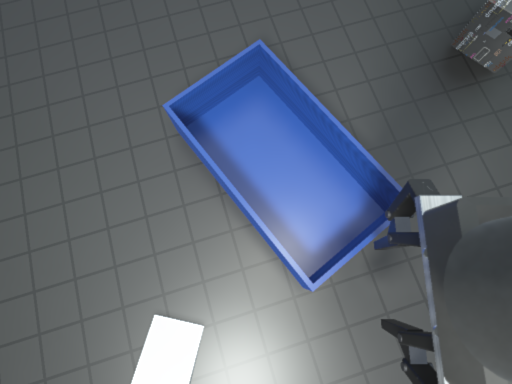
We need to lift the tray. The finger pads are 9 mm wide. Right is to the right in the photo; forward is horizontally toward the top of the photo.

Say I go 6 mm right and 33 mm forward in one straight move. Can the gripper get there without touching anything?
Yes.
